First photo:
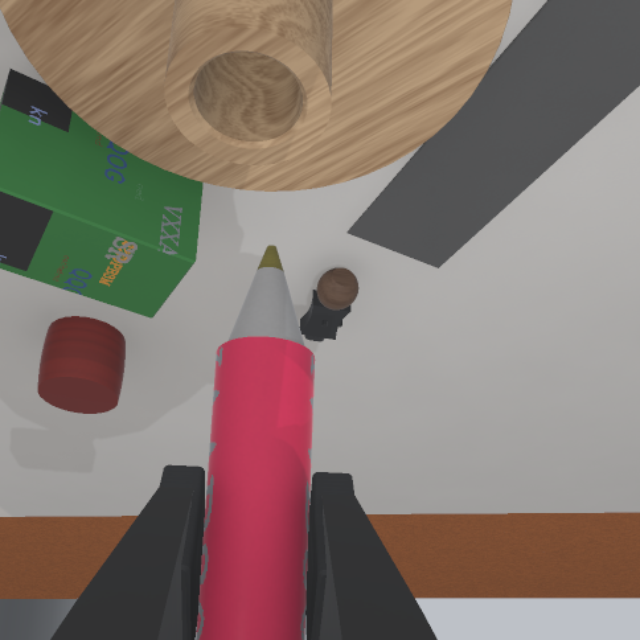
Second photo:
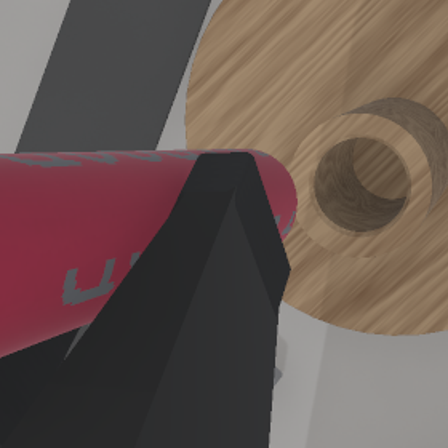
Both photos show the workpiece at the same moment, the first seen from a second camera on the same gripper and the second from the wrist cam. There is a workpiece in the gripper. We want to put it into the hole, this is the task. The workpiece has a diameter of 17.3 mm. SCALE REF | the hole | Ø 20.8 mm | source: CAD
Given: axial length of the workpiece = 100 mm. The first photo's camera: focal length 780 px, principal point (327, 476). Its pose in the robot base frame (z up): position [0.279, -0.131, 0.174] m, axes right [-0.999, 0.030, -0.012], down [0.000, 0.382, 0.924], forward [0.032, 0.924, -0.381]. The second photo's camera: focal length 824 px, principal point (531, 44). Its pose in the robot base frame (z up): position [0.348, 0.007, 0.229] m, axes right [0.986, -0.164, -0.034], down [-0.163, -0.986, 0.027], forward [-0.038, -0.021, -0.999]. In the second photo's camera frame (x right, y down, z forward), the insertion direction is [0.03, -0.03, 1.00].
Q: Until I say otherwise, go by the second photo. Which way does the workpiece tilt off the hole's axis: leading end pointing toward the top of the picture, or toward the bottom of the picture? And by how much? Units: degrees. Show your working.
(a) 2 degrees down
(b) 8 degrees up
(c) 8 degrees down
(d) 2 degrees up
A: Leading end at (287, 195)
50 mm back along its center line: (152, 222)
If it were straight, that would be at (151, 281)
The difference has a component of 58.6 px toward the top of the picture
At about 8.17 px/mm, that's 58.6 / 8.17 = 7.2 mm
Its tail end leans asin(7.2 / 50) = 8° that way, so its leading end points toward the bottom of the picture
Answer: c

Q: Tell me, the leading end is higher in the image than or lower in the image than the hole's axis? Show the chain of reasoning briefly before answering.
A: Leading end at (287, 195), hole at (359, 185)
Gap along the axis ≈ 30.0 mm
Pushed straight in, it lands at (332, 166)
Its miss has a component of 18.8 px toward the top of the picture
Scale that way ≈ 4.56 px/mm
Offset = 18.8 / 4.56 = 4.1 mm
Answer: higher

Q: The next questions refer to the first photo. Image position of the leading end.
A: (271, 247)

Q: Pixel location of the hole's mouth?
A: (248, 103)

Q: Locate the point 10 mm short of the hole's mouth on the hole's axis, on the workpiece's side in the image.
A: (245, 143)

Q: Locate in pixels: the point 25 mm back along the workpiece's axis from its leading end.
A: (264, 376)

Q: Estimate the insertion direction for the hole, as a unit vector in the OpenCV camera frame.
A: [0.01, -0.92, 0.38]

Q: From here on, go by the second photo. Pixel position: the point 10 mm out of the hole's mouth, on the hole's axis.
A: (348, 195)

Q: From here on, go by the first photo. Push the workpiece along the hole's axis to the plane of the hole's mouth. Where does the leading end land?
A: (277, 123)
